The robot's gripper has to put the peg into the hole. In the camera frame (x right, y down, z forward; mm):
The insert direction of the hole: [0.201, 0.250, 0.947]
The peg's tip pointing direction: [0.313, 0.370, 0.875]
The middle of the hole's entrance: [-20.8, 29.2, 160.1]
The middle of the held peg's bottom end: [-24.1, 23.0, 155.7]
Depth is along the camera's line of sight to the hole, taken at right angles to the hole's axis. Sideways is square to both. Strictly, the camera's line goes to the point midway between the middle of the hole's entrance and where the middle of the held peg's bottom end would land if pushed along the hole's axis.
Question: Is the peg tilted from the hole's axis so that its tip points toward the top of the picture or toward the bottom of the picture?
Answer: Down
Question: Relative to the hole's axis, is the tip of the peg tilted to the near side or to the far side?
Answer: Near side
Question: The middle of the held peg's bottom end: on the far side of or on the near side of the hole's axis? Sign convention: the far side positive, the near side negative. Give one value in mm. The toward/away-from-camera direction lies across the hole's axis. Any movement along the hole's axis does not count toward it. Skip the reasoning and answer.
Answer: 3.3
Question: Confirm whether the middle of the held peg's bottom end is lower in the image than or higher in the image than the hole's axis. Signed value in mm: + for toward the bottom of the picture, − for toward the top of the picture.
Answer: -4.1
